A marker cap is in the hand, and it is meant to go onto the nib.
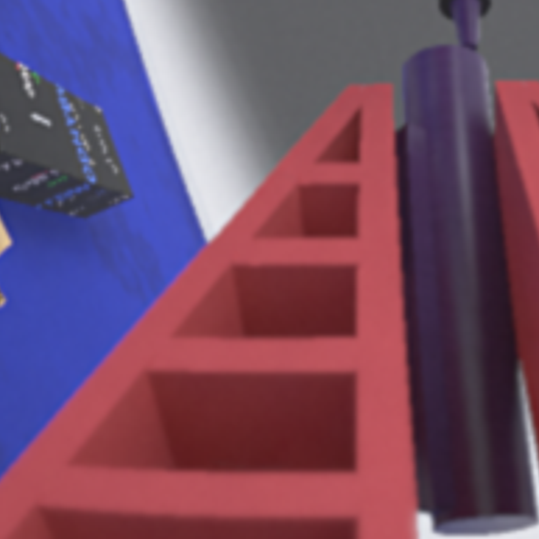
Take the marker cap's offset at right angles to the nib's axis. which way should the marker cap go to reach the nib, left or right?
right

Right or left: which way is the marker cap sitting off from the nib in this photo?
left

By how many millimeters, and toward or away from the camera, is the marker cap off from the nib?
1.8 mm away from the camera.

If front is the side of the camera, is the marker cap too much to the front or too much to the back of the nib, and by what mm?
Too much to the back, 1.8 mm.
